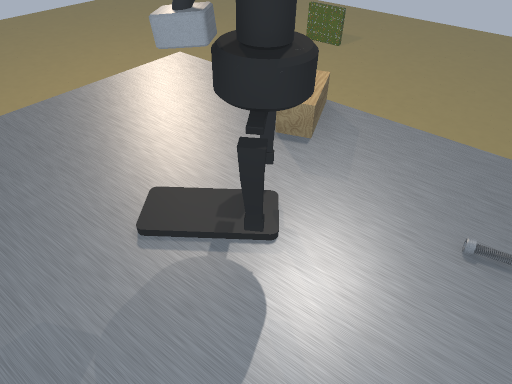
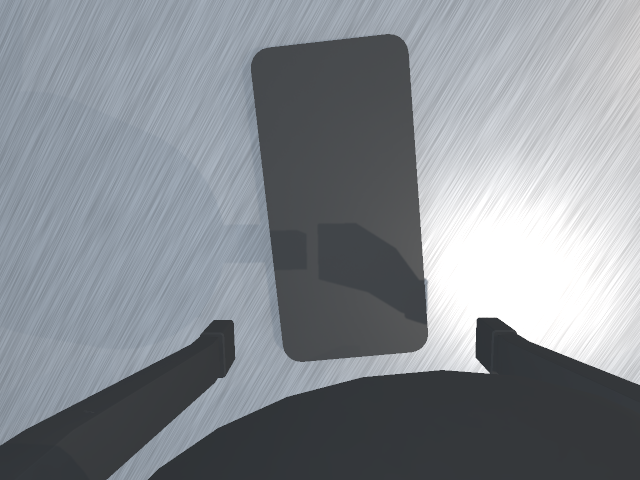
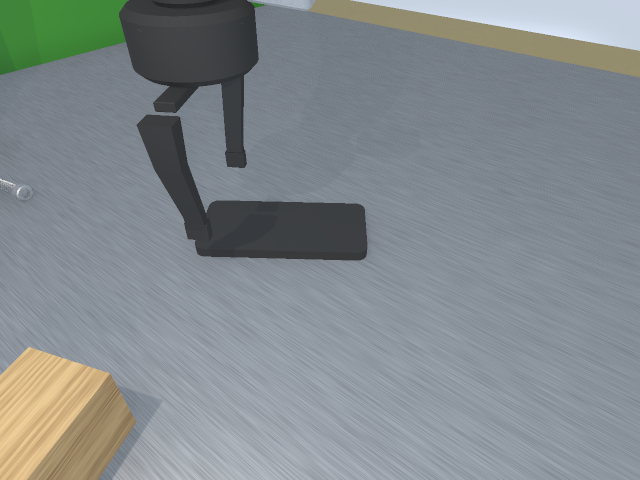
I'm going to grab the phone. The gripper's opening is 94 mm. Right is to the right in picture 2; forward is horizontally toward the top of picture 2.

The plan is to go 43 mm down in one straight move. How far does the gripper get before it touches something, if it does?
About 36 mm
